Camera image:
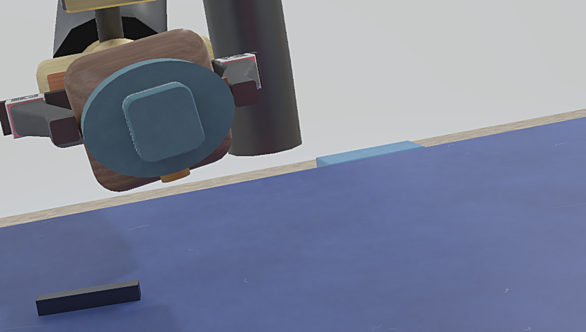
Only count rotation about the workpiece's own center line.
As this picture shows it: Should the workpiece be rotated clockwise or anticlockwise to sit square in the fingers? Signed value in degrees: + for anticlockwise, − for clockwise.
-6
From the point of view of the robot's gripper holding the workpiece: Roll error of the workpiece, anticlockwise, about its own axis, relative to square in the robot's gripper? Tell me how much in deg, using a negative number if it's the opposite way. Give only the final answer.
-6
